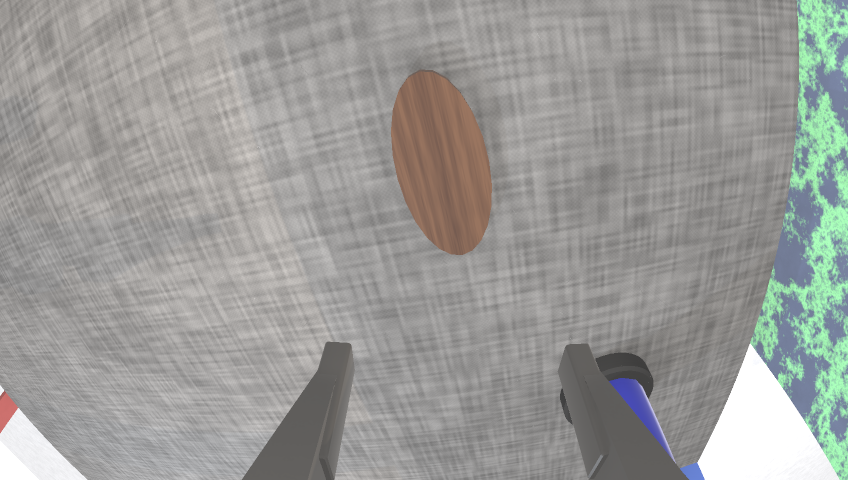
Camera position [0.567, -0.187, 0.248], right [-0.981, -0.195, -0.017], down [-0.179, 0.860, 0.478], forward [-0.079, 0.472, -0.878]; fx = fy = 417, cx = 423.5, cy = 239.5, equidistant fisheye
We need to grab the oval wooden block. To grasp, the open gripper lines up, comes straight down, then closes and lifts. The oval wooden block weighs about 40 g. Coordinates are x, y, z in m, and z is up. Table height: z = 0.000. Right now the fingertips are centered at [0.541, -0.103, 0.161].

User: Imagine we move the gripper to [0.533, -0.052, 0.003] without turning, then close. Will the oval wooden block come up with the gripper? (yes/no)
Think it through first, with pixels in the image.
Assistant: Open fingertips: [394, 246] and [485, 248]
Their height above the table: 0.003 m
Way in: clear.
The fingers overlap it by 0.010 m from their tips.
They meet a corner or a slope.
That's too steep for friction to hold.
Answer: no

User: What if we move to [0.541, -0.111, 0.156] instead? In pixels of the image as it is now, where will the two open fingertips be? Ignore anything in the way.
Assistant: [358, 327] and [565, 329]

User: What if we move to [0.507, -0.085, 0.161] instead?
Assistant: [452, 411] and [624, 402]

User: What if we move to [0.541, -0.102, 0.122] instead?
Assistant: [369, 285] and [535, 287]

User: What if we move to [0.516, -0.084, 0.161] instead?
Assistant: [425, 409] and [602, 403]

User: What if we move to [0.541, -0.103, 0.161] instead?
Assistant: [353, 356] and [560, 358]

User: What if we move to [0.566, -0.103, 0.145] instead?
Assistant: [287, 308] and [479, 314]

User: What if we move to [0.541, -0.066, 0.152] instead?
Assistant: [348, 408] and [515, 410]
